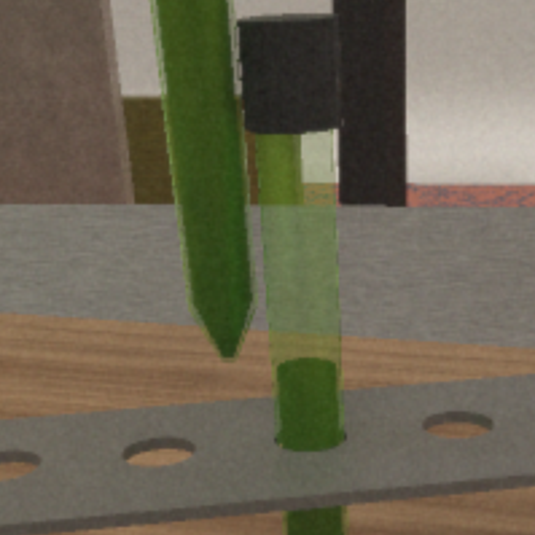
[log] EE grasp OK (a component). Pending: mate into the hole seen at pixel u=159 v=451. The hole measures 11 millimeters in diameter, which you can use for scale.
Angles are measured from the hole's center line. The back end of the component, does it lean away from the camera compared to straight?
No
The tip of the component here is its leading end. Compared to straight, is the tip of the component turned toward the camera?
No
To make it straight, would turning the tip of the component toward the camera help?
Yes
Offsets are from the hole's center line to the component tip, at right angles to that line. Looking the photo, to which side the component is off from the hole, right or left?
Right
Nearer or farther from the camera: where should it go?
nearer
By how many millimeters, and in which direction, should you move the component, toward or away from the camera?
10 mm toward the camera
